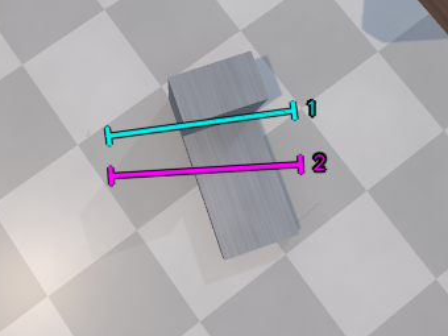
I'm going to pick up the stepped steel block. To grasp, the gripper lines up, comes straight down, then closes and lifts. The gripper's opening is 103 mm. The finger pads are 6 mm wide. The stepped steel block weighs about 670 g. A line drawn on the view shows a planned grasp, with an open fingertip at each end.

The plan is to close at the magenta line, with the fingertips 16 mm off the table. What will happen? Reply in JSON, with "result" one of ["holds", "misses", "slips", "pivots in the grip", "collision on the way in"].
{"result": "misses"}
